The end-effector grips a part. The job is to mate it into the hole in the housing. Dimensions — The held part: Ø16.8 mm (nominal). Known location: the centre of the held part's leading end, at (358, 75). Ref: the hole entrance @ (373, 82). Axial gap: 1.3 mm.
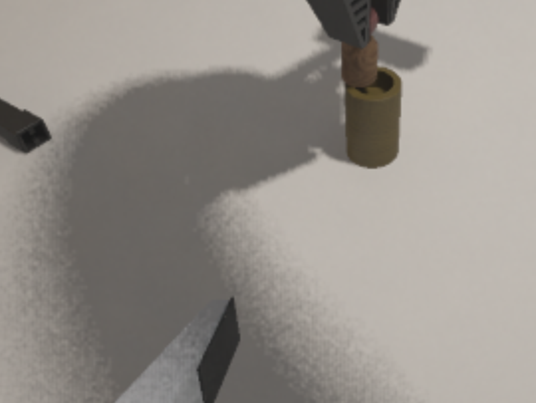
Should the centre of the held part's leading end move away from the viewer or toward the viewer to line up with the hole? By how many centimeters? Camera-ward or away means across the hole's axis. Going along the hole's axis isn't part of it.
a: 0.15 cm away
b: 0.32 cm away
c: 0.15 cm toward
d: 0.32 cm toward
d
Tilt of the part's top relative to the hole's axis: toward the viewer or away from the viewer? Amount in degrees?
Toward, 8°
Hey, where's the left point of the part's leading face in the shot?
(342, 75)
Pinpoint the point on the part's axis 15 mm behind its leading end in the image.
(359, 52)
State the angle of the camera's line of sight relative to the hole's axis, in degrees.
53°
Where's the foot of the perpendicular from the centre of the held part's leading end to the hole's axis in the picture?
(373, 79)
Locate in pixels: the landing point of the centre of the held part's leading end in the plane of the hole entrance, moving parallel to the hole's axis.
(358, 77)
